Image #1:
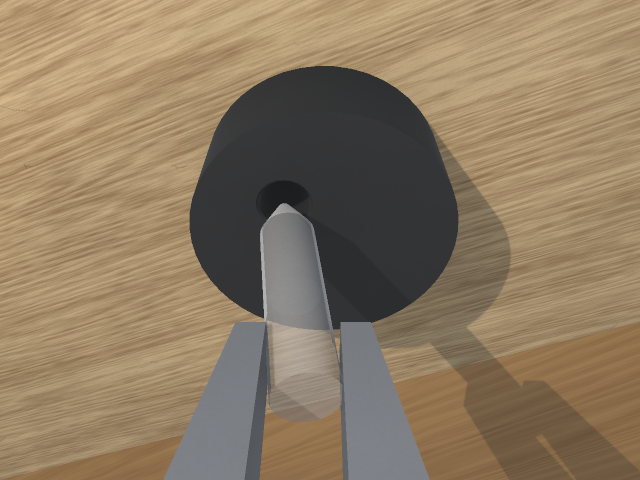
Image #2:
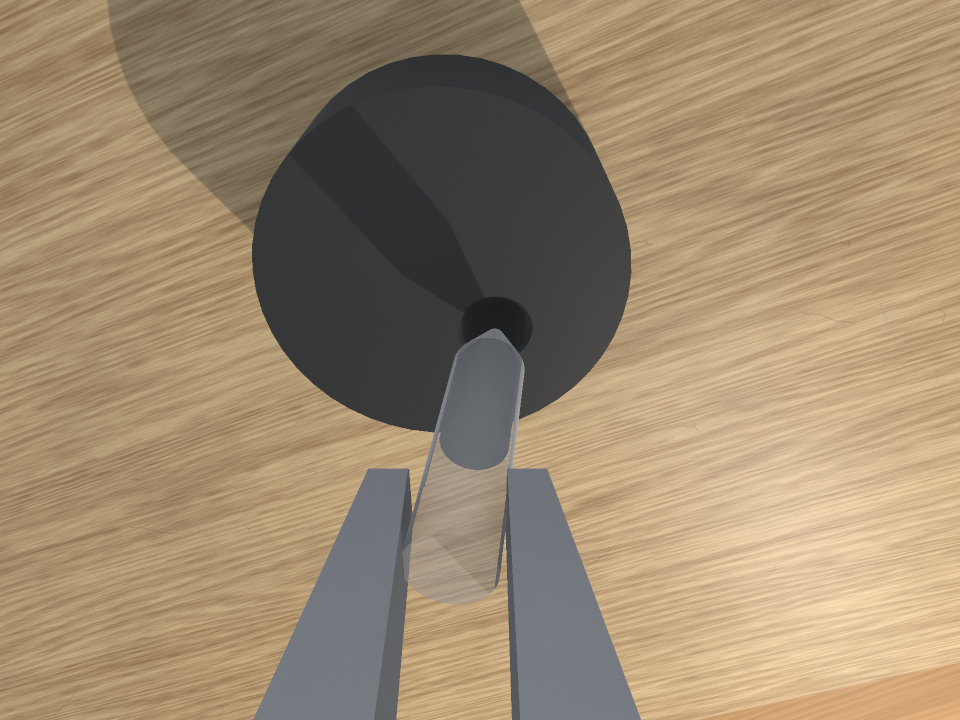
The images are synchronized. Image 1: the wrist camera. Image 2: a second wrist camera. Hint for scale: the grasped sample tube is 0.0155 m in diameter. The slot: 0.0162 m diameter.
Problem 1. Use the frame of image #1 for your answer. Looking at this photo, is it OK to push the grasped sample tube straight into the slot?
No. Tilt the grasped sample tube's rear end 7° left, pivoting on its leading end. Then push it straight in.
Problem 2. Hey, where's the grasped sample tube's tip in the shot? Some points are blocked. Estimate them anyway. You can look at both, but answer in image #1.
(284, 208)
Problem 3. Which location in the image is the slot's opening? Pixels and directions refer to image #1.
(284, 204)
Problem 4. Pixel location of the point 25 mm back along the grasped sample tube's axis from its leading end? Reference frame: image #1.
(290, 259)
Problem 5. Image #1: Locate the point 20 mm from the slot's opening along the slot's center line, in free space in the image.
(281, 244)
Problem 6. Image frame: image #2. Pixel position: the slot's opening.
(494, 329)
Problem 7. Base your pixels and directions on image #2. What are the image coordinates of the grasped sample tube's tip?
(495, 335)
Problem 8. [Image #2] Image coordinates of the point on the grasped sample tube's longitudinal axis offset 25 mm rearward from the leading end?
(483, 397)
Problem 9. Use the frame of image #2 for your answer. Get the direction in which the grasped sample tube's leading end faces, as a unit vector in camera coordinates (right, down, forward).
[0.12, -0.53, 0.84]
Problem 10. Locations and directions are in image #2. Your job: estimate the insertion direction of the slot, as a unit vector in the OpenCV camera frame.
[0.00, -0.53, 0.85]
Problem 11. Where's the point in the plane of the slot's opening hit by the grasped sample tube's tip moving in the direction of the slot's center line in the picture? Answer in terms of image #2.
(494, 330)
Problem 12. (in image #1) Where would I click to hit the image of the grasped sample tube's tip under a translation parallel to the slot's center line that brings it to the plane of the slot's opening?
(284, 203)
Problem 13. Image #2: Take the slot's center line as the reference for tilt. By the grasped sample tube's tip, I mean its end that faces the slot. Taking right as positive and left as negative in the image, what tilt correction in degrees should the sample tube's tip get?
-7°
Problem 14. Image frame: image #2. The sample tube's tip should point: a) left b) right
a
